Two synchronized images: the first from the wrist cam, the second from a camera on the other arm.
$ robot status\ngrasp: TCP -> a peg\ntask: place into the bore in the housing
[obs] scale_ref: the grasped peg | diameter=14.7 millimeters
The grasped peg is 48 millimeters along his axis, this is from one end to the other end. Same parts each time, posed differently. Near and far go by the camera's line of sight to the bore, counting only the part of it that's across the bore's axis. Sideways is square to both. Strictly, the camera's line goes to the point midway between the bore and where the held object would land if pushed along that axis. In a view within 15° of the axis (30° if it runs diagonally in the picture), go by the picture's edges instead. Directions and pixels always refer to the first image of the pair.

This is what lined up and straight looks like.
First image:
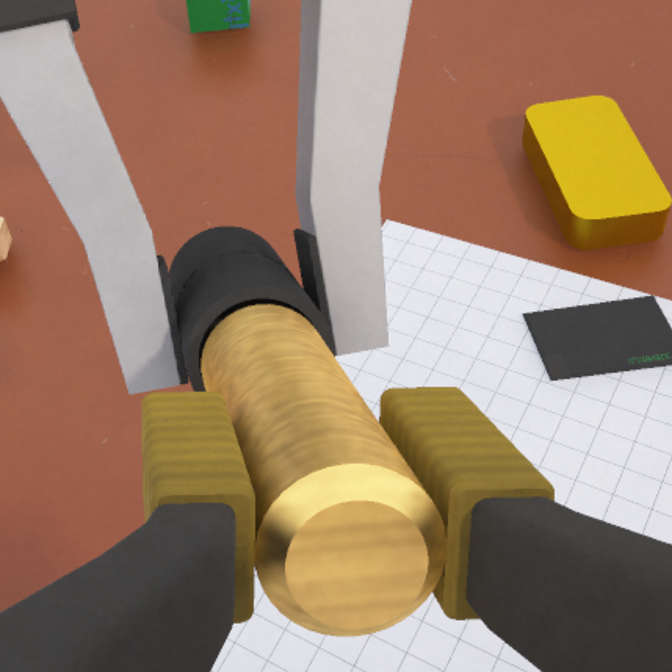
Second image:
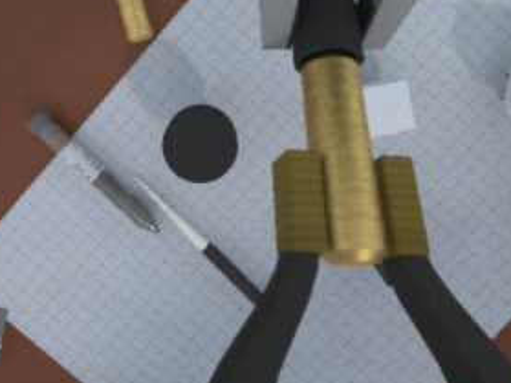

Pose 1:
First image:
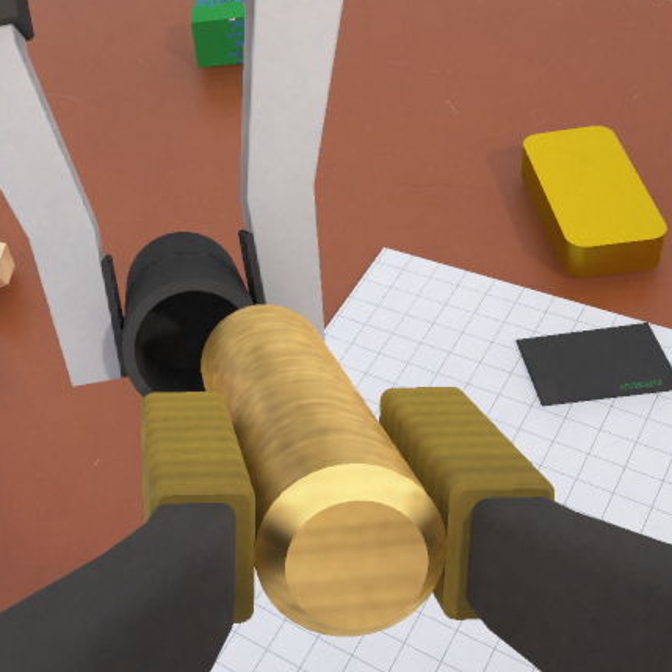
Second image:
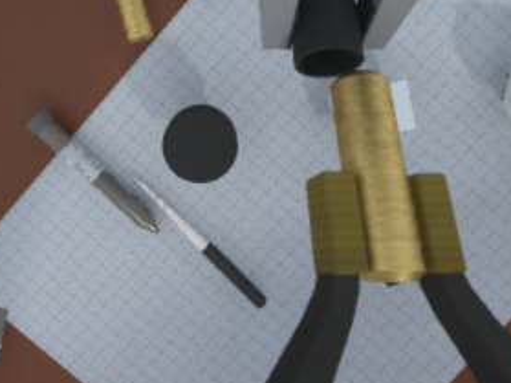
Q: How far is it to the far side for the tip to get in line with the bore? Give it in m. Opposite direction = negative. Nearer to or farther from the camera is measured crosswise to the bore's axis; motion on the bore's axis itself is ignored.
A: -0.0024
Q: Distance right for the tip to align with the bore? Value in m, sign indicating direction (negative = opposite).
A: -0.0074
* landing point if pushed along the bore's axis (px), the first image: (257, 350)

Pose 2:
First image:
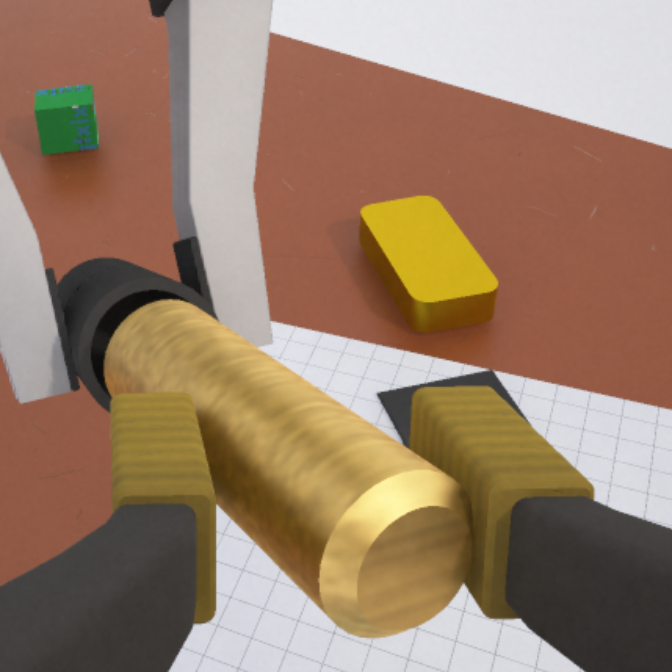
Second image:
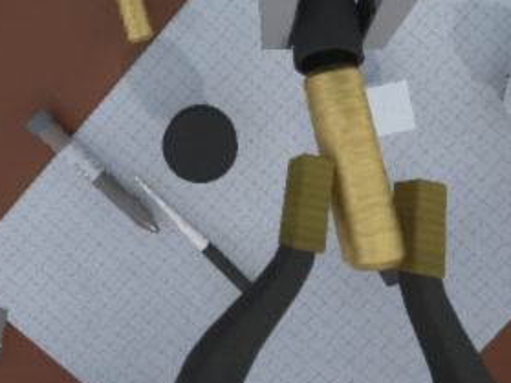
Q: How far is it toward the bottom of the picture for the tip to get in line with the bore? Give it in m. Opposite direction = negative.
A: 0.0000
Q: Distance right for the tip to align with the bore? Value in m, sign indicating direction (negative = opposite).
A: 0.0000
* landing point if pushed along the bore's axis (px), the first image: (152, 351)
